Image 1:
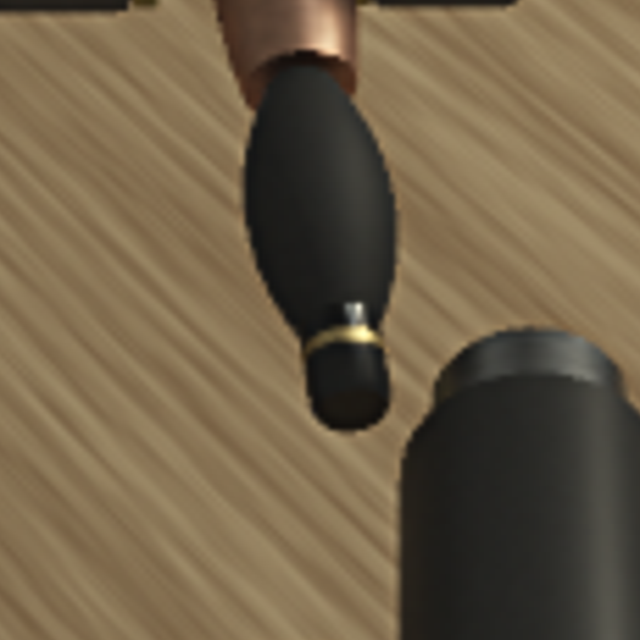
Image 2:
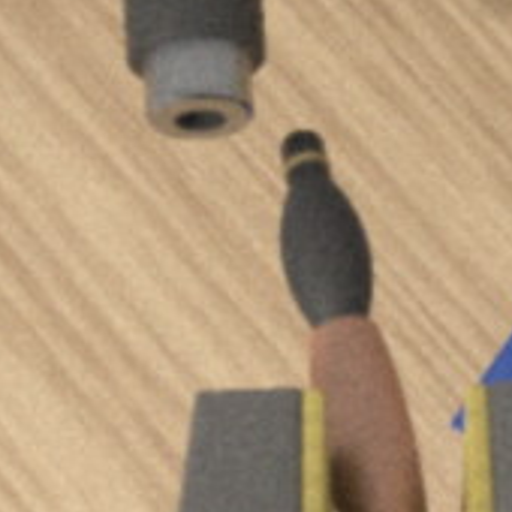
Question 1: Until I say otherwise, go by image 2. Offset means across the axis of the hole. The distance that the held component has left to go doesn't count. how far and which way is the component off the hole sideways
9.2 mm right

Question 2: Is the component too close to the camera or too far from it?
Too far

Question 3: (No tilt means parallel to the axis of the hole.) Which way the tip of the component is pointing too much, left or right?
It points too much to the left.

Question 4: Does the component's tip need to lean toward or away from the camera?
It needs to lean toward the camera.

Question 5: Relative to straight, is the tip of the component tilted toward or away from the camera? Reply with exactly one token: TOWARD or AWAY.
AWAY
